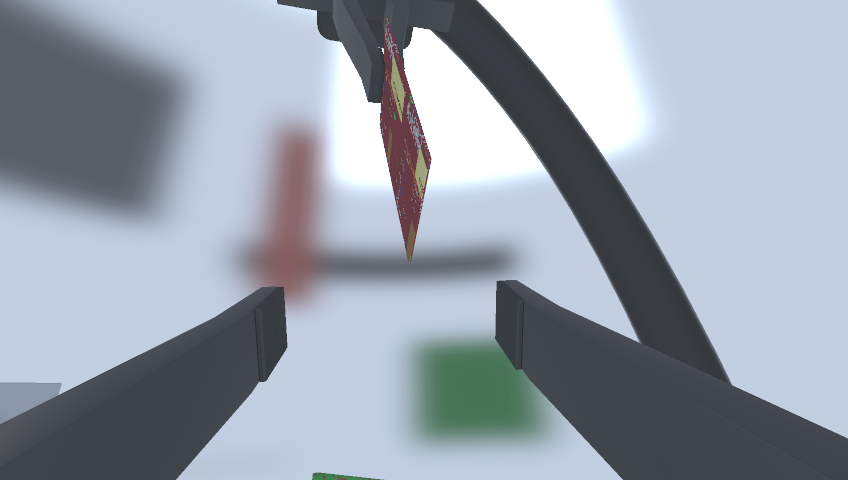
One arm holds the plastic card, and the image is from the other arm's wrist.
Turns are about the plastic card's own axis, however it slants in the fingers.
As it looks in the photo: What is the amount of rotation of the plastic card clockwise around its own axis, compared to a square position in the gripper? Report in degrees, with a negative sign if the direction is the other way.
-5

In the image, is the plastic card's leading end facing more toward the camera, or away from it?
toward
